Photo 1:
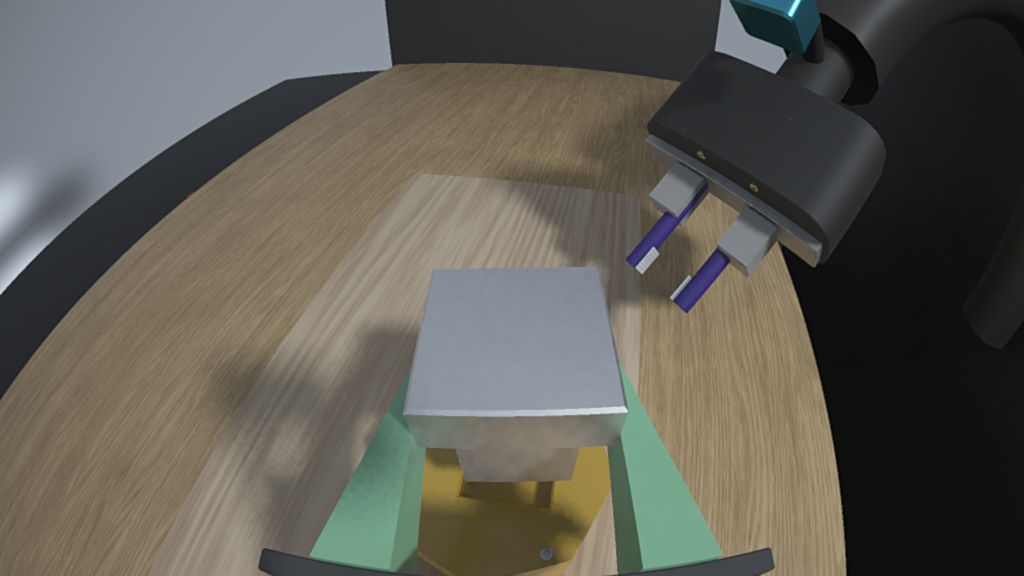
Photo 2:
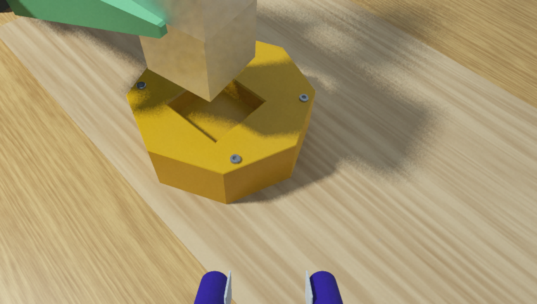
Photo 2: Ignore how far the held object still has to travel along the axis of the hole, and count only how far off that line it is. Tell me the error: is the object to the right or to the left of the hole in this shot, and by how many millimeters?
To the left, 4 millimeters

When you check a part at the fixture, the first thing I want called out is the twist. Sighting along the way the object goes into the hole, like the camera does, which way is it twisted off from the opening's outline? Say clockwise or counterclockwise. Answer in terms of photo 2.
counterclockwise

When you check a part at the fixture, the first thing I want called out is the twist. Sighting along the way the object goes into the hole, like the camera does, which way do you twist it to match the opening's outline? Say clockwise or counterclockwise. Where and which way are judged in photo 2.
clockwise
